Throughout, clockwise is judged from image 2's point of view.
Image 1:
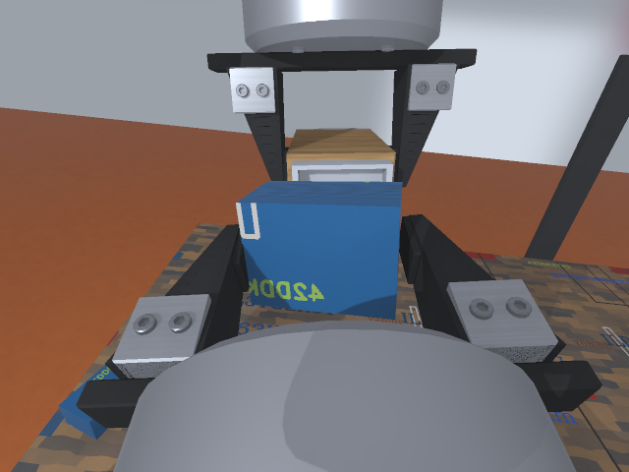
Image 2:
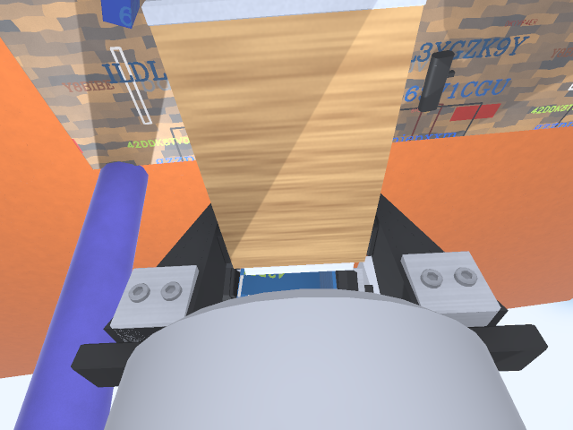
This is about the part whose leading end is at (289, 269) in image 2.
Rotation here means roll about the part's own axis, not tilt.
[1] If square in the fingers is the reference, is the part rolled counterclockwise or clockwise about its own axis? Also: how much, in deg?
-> 0 degrees
